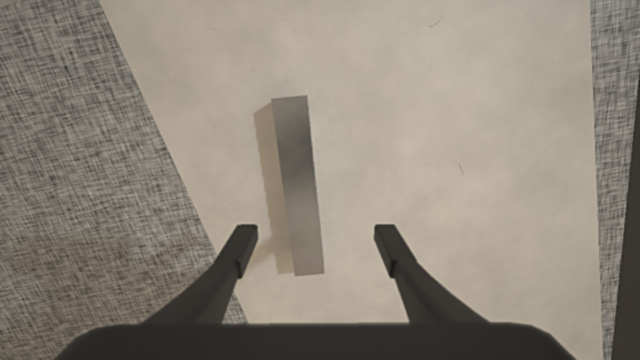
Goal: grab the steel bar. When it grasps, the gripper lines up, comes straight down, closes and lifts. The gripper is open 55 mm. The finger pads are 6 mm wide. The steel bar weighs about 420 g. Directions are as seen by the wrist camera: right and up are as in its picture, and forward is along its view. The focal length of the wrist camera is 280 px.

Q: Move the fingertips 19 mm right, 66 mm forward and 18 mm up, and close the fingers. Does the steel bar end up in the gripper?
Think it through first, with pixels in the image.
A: Open fingertips: (305, 189) and (382, 189)
Their height above the table: 8 mm
Way in: a finger hits the steel bar at (302, 189).
Answer: No

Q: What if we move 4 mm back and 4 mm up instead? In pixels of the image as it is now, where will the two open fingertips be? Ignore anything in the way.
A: (256, 224) and (375, 224)

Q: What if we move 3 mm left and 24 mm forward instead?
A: (262, 223) and (359, 223)

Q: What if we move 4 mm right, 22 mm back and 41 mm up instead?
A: (256, 140) and (393, 141)

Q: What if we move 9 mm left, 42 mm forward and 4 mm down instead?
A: (259, 225) and (347, 225)
